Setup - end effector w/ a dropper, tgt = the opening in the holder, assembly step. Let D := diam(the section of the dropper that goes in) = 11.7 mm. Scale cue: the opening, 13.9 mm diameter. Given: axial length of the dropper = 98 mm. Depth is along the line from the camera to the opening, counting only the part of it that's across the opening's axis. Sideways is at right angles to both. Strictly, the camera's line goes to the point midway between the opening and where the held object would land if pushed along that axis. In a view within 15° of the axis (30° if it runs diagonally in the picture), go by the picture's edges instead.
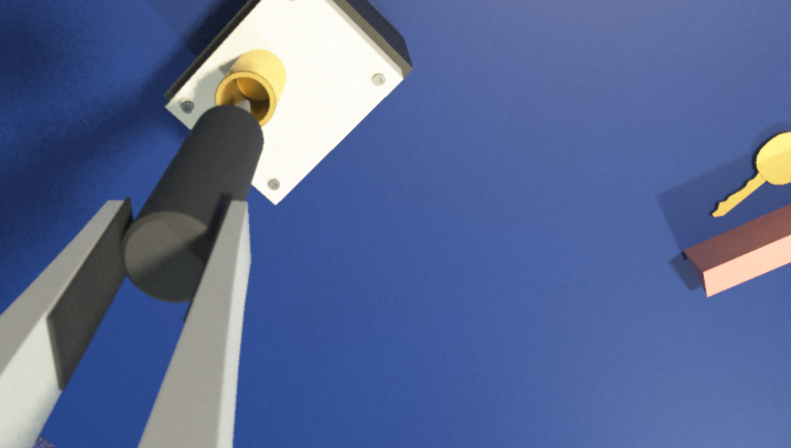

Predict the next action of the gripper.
It's lined up and straight, so push it straight in.
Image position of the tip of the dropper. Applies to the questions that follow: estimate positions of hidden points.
(245, 103)
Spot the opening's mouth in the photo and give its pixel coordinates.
(245, 101)
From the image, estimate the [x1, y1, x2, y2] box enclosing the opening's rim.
[220, 76, 270, 125]
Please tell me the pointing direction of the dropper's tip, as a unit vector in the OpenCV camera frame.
[0.01, -0.41, 0.91]
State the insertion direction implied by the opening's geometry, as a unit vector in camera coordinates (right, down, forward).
[0.01, -0.38, 0.93]
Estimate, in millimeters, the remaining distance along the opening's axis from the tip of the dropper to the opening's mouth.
0.2 mm
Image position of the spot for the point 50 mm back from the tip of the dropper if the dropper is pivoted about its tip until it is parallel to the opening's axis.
(215, 157)
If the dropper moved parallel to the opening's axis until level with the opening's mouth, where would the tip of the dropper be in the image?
(245, 103)
